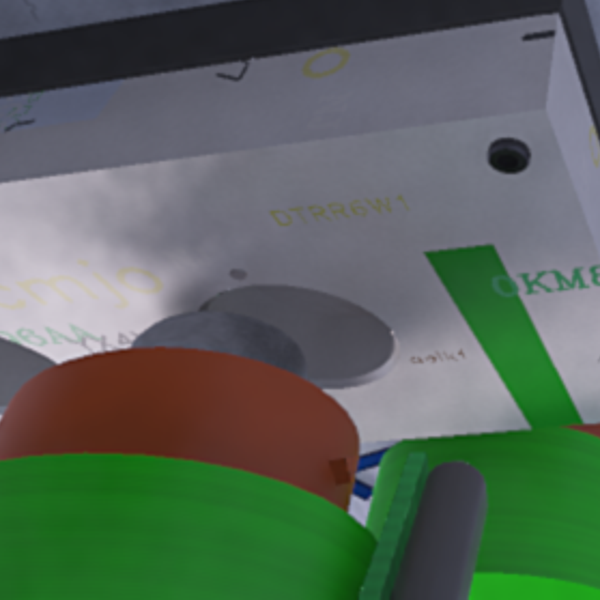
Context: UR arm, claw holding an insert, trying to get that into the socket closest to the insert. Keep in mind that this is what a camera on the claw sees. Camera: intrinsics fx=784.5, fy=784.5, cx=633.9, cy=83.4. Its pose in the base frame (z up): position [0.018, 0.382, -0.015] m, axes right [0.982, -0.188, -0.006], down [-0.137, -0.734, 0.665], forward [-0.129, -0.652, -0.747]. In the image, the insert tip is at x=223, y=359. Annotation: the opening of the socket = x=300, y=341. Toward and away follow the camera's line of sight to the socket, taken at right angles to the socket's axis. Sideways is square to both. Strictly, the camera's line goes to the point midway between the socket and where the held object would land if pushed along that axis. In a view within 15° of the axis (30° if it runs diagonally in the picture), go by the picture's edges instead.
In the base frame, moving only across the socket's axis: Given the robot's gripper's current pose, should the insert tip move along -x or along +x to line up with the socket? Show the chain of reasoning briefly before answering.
Move right ≈ 8.6 mm, along [0.78, -0.62, 0.00]
Move farther from the camera ≈ -3.8 mm, along [-0.62, -0.78, 0.00]
x: 8.6 × 0.78 + -3.8 × -0.62 = 9.1 mm
Answer: +x
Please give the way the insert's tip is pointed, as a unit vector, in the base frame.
[-0.11, -0.05, -0.99]
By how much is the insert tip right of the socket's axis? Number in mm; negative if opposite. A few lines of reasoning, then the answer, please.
Tip at x=223, y=359, socket at x=300, y=341
Gap along the axis ≈ 3.2 mm
Pushed straight in, it lands at x=232, y=338
Its miss has a component of 64.9 px left
Scale that way ≈ 7.55 px/mm
Offset = 64.9 / 7.55 = 8.6 mm
Answer: -8.6
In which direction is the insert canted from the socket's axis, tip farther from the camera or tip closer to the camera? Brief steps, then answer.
If it were straight, the insert would be seen about 64° from end-on
It's seen about 58° from end-on
Its back end leans 64 - 58 = 6° closer to the camera, so its tip points farther from the camera
Answer: farther
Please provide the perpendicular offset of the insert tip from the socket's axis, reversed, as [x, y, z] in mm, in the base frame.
[9.1, -2.4, 0.0]
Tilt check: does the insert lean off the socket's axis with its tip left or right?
left
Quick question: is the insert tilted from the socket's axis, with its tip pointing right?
no
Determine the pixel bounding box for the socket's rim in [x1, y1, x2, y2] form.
[203, 289, 393, 386]
